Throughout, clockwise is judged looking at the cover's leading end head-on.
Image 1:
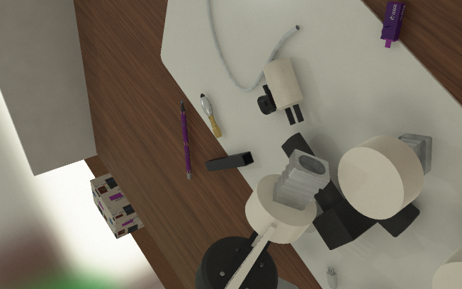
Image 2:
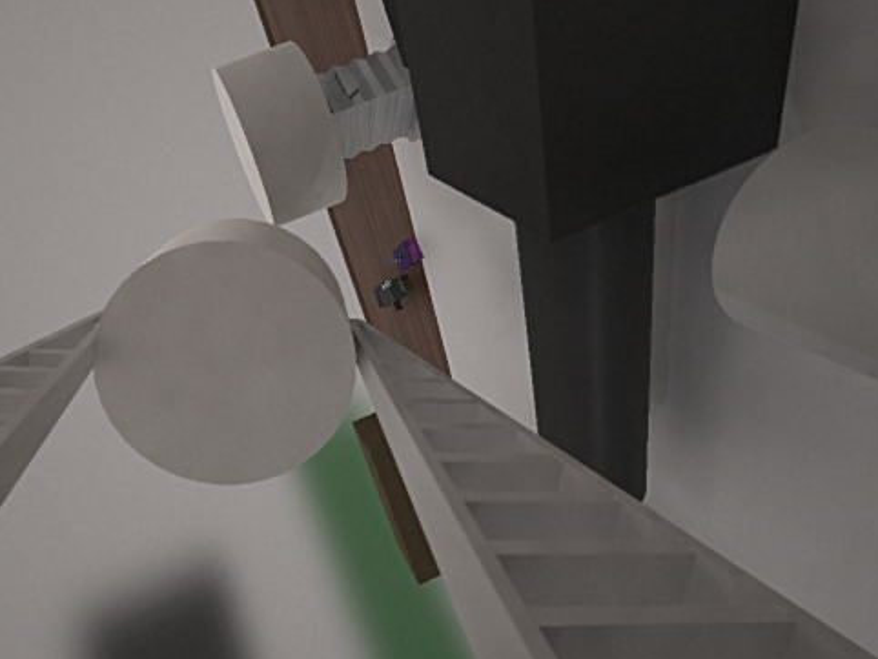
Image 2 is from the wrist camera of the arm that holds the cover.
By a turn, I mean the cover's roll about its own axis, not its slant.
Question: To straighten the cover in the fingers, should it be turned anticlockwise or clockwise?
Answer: Clockwise

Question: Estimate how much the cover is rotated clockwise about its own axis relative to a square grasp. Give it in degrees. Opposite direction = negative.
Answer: -21

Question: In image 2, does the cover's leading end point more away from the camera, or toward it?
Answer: Away
